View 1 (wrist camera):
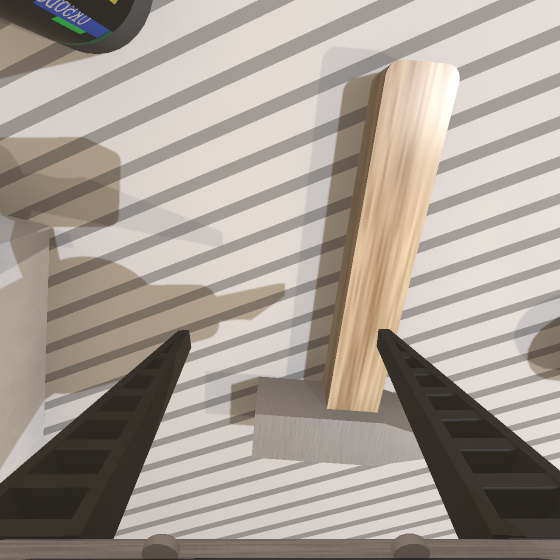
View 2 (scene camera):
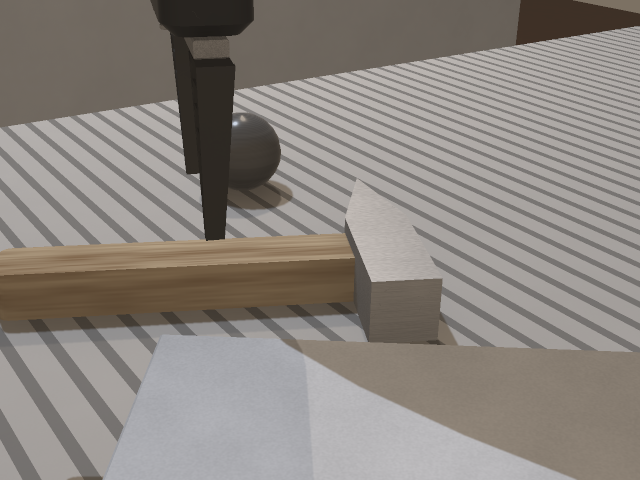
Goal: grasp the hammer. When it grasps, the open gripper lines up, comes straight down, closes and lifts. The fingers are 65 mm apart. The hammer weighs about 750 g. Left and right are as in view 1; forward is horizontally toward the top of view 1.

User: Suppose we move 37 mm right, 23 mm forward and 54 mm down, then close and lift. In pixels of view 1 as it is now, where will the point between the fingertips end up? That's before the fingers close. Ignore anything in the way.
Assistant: (363, 234)

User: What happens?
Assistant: It swings in the fingers, since they grip too far from its center of mass.

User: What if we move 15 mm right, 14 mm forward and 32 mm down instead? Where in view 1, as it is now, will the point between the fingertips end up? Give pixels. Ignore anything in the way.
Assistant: (319, 267)

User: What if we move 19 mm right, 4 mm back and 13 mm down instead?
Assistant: (334, 329)

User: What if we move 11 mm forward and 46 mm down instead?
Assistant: (283, 265)

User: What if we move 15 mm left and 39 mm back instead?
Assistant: (243, 423)

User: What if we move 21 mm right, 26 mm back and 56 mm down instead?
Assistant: (323, 324)

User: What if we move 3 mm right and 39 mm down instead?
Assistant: (290, 292)

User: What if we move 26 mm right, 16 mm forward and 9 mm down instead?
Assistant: (358, 285)
